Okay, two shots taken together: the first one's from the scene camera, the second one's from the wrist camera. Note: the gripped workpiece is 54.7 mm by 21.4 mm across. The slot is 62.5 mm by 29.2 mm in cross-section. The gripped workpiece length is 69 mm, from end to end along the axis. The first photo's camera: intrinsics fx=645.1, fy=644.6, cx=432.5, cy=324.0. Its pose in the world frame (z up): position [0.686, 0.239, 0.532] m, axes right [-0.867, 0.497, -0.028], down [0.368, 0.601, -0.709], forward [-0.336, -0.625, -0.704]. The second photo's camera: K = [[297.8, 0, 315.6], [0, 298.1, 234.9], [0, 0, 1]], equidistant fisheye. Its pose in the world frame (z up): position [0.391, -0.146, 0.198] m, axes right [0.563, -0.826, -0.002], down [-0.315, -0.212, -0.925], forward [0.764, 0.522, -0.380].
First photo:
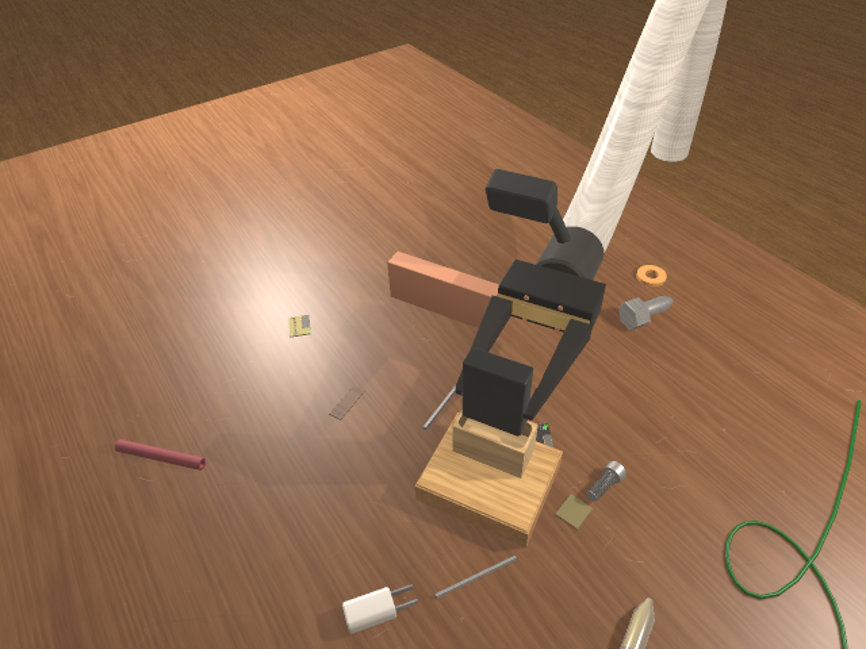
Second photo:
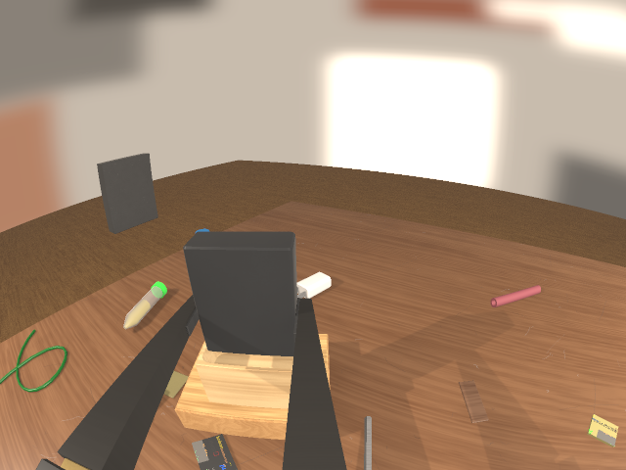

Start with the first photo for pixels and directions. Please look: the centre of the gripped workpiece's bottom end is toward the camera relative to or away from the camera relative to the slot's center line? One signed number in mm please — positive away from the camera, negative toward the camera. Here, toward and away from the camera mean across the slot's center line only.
2.2
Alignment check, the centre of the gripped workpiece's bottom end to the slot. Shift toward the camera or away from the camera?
Toward
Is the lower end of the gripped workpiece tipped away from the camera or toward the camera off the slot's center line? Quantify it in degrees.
0°
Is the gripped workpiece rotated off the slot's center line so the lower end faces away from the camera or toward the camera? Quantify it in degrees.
0°
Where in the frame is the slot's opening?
(495, 425)
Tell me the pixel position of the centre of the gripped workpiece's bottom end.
(494, 417)
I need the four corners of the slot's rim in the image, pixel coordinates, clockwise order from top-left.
(469, 401), (534, 425), (522, 450), (456, 425)
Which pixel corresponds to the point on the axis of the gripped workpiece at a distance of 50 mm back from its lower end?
(496, 380)
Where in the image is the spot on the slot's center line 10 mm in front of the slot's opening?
(495, 418)
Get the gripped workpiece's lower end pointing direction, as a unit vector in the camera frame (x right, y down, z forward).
[0.03, 0.72, 0.70]
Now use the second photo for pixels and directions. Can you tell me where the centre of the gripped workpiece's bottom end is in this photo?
(253, 343)
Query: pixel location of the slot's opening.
(252, 350)
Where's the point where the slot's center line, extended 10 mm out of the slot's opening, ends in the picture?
(250, 338)
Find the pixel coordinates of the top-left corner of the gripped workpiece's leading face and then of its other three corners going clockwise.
(217, 330), (297, 334), (295, 356), (208, 350)
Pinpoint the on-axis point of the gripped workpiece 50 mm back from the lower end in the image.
(243, 272)
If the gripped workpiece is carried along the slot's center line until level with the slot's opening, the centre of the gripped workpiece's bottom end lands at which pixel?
(255, 352)
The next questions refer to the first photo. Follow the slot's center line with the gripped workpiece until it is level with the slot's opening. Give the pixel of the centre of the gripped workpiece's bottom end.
(494, 423)
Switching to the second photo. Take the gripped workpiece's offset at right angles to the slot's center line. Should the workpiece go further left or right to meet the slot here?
left
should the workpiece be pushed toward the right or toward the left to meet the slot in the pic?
toward the left
